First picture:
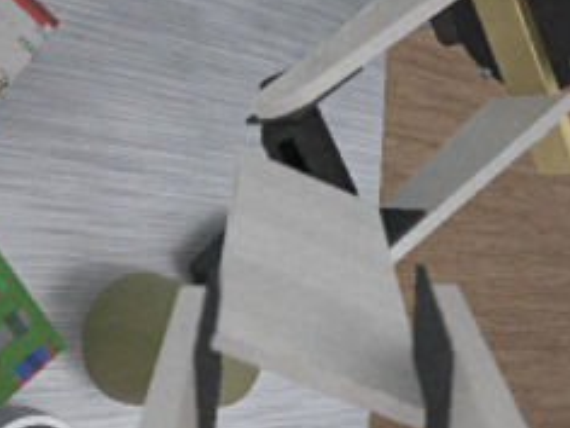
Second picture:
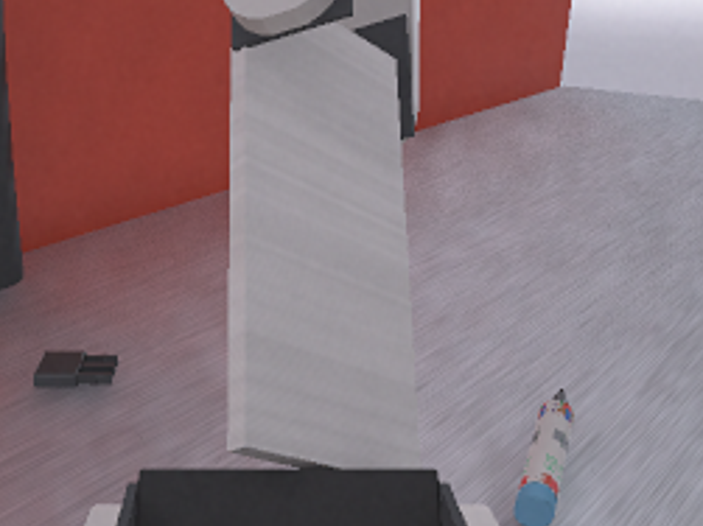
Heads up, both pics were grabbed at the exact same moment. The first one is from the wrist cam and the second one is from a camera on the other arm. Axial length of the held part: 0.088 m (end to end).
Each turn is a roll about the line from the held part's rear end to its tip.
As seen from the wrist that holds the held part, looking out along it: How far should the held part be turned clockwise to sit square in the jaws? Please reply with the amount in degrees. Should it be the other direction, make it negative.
-25

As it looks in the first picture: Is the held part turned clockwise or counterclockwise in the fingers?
clockwise
